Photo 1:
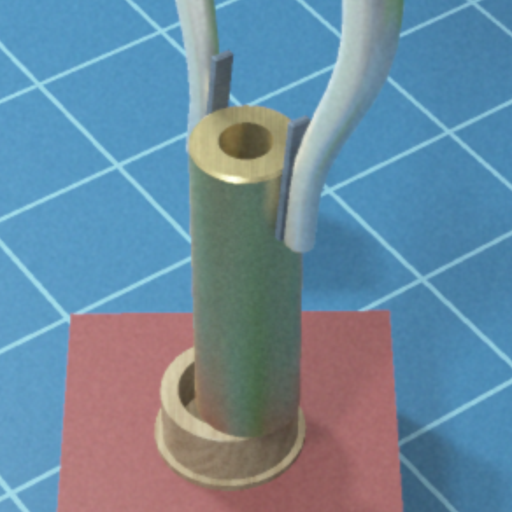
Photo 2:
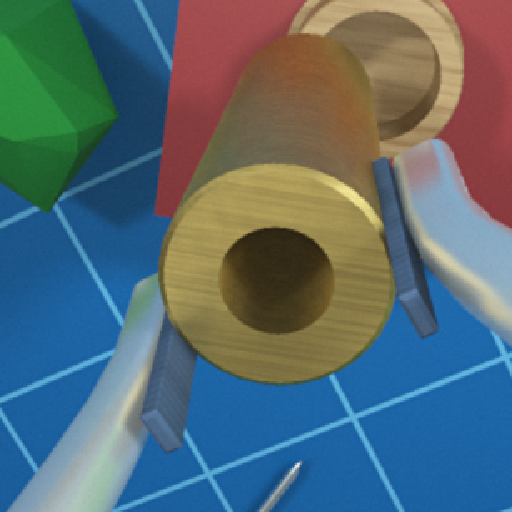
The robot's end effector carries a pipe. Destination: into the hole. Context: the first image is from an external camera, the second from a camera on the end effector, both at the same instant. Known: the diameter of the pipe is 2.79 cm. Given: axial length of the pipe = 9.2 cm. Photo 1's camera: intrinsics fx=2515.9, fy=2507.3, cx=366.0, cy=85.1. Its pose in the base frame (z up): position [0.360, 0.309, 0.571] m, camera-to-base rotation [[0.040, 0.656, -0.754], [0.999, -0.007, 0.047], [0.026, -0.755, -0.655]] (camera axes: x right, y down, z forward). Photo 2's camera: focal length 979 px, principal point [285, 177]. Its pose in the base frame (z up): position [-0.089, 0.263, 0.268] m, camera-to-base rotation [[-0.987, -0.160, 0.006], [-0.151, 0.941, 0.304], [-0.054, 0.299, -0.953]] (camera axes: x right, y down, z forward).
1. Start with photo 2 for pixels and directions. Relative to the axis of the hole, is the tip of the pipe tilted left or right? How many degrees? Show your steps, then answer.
Tip at [304, 101]
50 mm back along its center line: [293, 173]
If it were straight, that would be at [293, 173]
The difference has a component of 0.0 px right
At about 6.38 px/mm, that's 0.0 / 6.38 = 0.0 mm
Its tail end leans asin(0.0 / 50) = 0° that way
So: 0°
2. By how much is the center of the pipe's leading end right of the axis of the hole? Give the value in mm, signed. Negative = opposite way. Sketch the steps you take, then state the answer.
Tip at [304, 101], hole at [375, 77]
Gap along the axis ≈ 11.7 mm
Pushed straight in, it lands at [306, 89]
Its miss has a component of 68.3 px left
Scale that way ≈ 4.64 px/mm
Offset = 68.3 / 4.64 = 14.7 mm
So: -14.7
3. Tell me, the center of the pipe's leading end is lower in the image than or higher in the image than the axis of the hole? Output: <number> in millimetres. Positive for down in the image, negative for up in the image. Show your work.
Tip at [304, 101], hole at [375, 77]
Gap along the axis ≈ 11.7 mm
Pushed straight in, it lands at [306, 89]
Its miss has a component of 12.7 px down in the image
Scale that way ≈ 4.57 px/mm
Offset = 12.7 / 4.57 = 2.8 mm
So: 2.8
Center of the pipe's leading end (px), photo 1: [248, 397]
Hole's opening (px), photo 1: [229, 387]
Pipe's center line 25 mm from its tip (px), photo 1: [247, 332]
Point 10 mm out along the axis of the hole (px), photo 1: [229, 362]
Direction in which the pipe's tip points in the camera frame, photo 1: [-0.03, 0.75, 0.66]
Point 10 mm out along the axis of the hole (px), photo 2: [376, 87]
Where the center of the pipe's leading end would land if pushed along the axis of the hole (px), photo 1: [248, 427]
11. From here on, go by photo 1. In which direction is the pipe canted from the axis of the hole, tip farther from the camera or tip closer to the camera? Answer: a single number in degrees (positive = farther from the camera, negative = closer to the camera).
0
